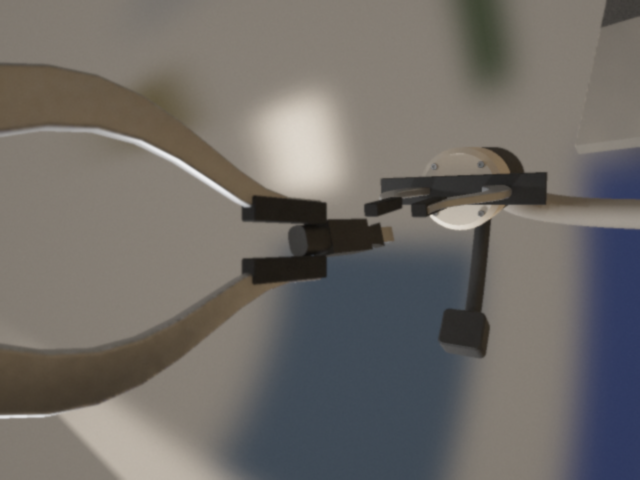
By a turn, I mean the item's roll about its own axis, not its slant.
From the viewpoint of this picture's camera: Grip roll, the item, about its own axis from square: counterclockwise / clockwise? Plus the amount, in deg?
counterclockwise, 12°

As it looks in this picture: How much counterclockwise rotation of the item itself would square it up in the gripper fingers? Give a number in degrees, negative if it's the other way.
-12

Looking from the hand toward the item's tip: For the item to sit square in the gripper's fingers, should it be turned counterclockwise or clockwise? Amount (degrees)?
clockwise, 12°

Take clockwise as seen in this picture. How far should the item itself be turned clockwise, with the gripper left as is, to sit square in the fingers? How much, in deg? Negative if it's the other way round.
+12
